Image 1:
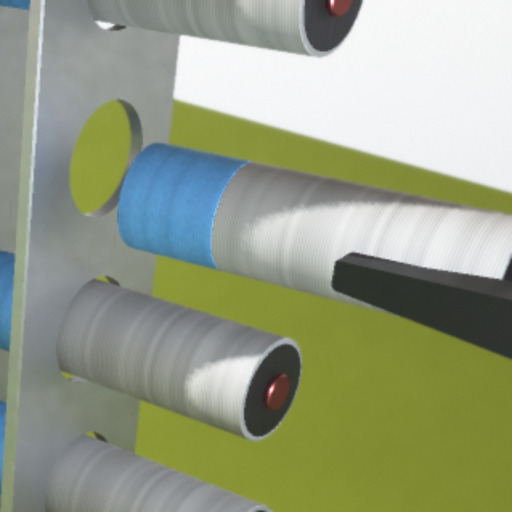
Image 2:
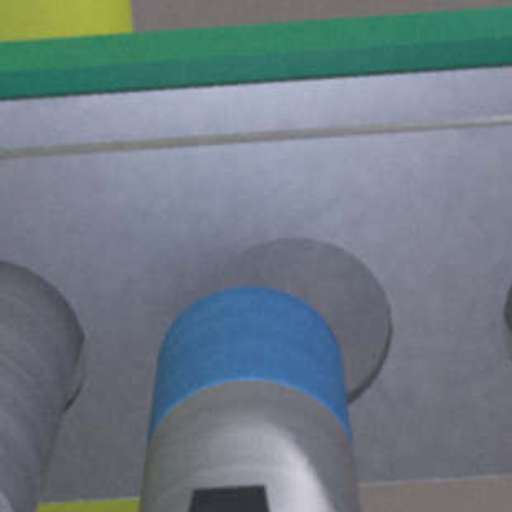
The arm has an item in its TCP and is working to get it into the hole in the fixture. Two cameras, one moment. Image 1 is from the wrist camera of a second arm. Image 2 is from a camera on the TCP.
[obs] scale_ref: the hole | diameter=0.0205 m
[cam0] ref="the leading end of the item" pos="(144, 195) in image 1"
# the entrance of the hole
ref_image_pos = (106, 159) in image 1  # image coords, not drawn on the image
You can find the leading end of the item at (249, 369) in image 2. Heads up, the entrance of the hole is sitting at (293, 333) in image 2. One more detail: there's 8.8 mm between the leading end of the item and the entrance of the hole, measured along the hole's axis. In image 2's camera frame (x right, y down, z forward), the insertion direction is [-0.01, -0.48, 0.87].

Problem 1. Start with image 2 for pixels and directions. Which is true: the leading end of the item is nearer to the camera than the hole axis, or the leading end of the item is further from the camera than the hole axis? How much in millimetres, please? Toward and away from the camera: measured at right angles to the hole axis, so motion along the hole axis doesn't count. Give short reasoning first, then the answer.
Image 2: tip at (249, 369), hole at (293, 333)
Image 1: tip at (144, 195), hole at (106, 159)
Let g be the gap along the axis, d the offset away from image 2's camera, and s the offset to the right in image 2
s ≈ -4.6 mm
In image 2 it looks 3.1 mm out along the axis: 0.37 g + 0.93 d + 0.04 s = 3.1
In image 1 it looks 8.0 mm out along the axis: 0.81 g + 0.55 d - 0.18 s = 8.0
Solving: g = 8.8 mm, d = 0.0 mm
=> 0.0 mm

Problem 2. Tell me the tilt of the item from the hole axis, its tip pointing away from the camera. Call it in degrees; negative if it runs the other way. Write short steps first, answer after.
Tip at (249, 369)
10 mm back along its center line: (249, 421)
If it were straight, that would be at (250, 412)
The difference has a component of 9.2 px further from the camera
At about 9.86 px/mm, that's 9.2 / 9.86 = 0.9 mm
Its back end leans asin(0.9 / 10) = 5° that way, so its tip points nearer to the camera
=> -5

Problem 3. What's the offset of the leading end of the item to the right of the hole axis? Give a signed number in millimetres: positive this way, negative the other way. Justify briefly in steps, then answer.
Tip at (249, 369), hole at (293, 333)
Gap along the axis ≈ 8.8 mm
Pushed straight in, it lands at (249, 336)
Its miss has a component of 44.6 px to the left
Scale that way ≈ 9.59 px/mm
Offset = 44.6 / 9.59 = 4.7 mm
=> -4.7
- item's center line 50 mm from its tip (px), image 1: (422, 259)
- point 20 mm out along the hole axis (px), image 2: (301, 414)
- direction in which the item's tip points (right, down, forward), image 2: [0.00, -0.56, 0.83]
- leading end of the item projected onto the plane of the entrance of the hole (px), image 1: (104, 185)
